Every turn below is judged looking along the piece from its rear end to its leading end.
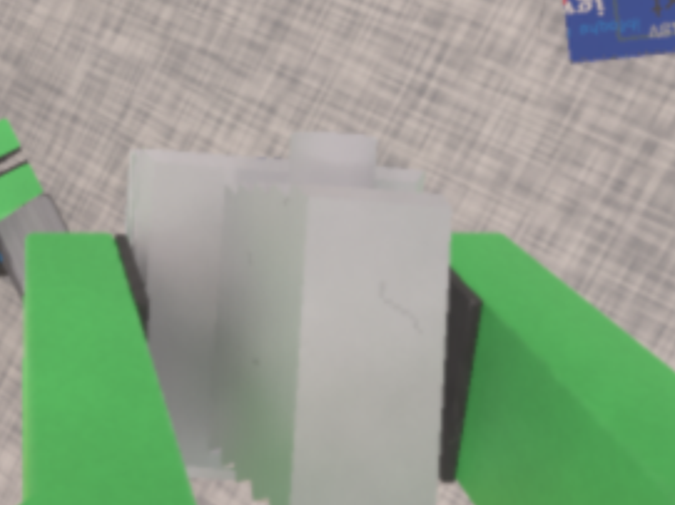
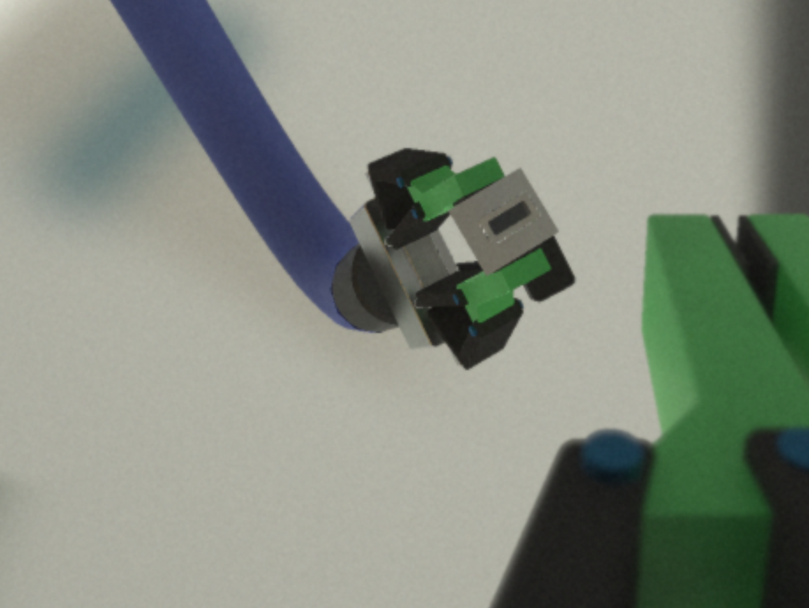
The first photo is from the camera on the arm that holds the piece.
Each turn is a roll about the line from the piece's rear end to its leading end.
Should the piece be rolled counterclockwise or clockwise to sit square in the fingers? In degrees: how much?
4° counterclockwise

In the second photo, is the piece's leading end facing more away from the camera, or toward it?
toward

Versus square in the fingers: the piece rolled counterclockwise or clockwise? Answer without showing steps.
clockwise
